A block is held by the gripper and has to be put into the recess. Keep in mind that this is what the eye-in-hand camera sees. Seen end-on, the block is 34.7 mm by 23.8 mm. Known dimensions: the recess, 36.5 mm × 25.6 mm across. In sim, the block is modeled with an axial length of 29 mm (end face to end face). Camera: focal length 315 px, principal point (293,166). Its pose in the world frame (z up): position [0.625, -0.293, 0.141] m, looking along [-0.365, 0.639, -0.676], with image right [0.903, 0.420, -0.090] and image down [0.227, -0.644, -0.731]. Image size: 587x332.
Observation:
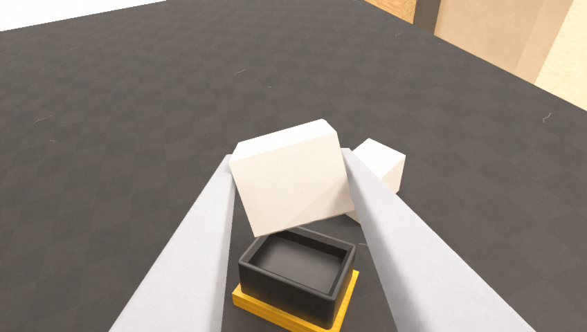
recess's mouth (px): (298,253)
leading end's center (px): (302,210)
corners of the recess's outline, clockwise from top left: (275,223), (348,247), (328,290), (247,259)
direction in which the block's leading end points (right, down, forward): [0.27, 0.92, 0.29]
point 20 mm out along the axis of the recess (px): (300,217)
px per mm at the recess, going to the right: 2.3
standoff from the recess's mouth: 28.8 mm
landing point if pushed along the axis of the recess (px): (300,265)
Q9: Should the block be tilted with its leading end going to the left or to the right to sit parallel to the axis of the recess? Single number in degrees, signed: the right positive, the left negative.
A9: -17
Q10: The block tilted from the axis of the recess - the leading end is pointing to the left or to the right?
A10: right
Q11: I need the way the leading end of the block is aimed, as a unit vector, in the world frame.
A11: [0.34, -0.29, -0.89]
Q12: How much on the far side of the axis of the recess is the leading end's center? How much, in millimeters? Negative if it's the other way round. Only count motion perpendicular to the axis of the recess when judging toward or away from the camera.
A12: -6.9
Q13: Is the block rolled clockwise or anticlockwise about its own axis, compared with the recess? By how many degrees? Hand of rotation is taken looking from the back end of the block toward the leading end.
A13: anticlockwise, 30 degrees
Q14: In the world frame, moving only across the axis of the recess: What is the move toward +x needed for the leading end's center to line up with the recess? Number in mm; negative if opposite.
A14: -3.5
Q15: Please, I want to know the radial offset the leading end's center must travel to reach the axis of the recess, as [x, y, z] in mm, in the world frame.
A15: [-3.5, 5.8, -1.4]
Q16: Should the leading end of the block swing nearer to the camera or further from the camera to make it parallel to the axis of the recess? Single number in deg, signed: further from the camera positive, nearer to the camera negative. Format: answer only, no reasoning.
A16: 12
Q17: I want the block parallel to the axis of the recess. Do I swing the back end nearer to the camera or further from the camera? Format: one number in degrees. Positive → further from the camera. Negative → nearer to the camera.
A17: -12
